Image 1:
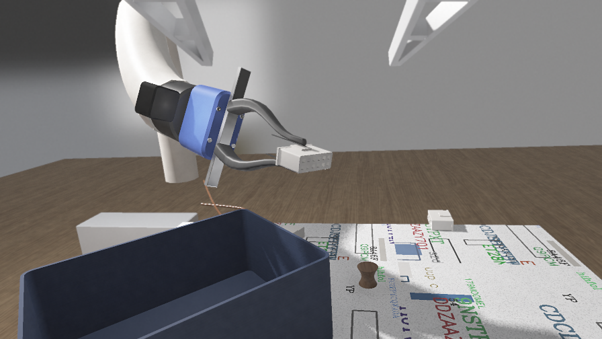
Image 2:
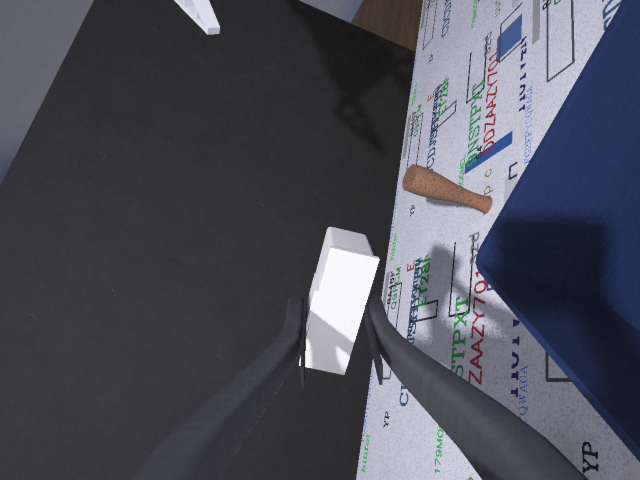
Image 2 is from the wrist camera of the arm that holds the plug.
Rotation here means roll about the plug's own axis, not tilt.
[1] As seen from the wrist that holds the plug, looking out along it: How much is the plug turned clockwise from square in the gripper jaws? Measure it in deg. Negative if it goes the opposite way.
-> 15
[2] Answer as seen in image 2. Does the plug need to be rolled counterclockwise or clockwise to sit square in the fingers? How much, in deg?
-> Counterclockwise, 15 degrees
